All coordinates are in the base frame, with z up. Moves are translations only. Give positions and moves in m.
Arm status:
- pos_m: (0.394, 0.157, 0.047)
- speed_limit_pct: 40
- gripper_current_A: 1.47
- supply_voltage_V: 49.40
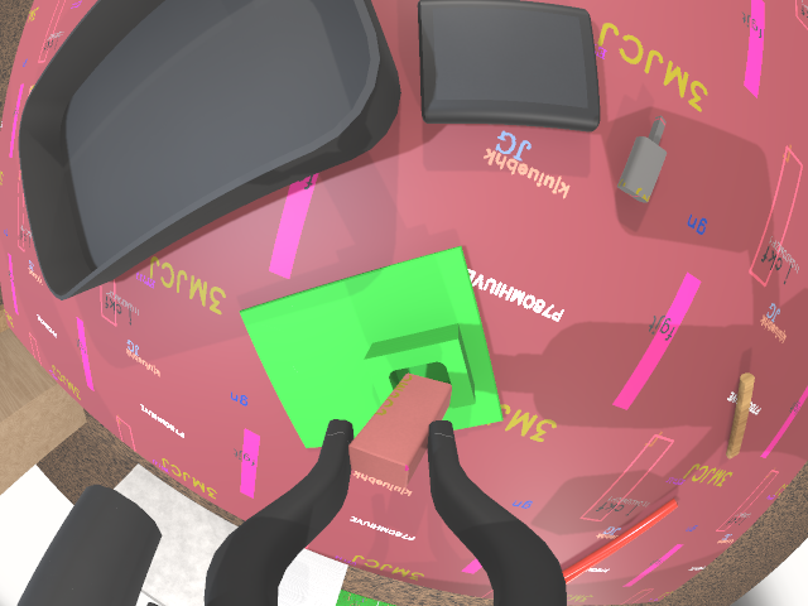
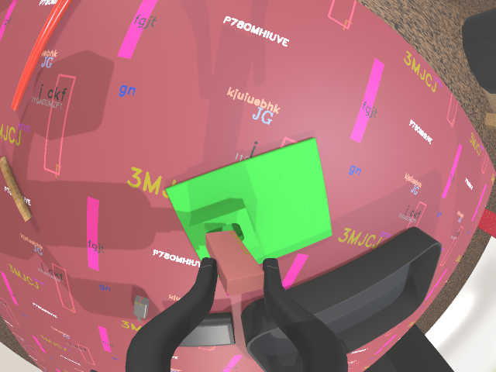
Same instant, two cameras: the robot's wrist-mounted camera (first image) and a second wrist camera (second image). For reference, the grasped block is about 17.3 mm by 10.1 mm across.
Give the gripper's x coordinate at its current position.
0.394 m
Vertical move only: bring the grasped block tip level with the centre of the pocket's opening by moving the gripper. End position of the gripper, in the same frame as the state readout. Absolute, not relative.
(0.394, 0.157, 0.044)
